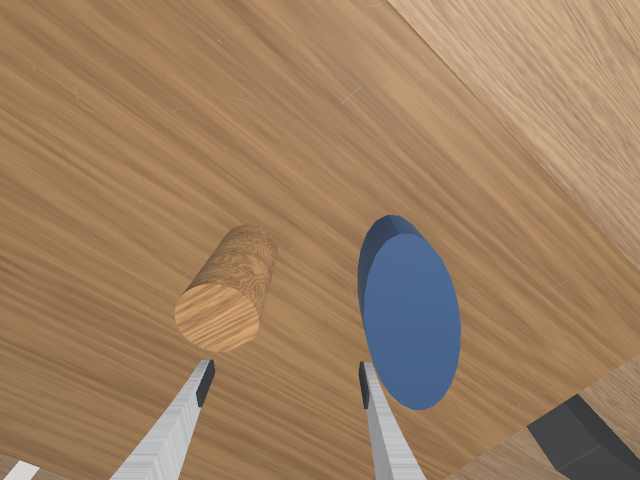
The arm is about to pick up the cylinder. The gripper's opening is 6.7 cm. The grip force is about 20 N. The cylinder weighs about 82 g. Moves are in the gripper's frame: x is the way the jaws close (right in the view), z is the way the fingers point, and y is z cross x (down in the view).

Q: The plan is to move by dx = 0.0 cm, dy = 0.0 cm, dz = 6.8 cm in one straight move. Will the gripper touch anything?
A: Yes.

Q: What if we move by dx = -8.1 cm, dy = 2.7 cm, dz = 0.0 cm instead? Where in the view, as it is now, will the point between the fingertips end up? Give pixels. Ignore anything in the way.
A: [122, 405]

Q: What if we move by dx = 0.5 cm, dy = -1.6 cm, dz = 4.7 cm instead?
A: [302, 283]

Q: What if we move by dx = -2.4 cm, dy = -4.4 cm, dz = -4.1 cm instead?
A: [188, 361]

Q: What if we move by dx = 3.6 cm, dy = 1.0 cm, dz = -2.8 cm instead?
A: [372, 441]
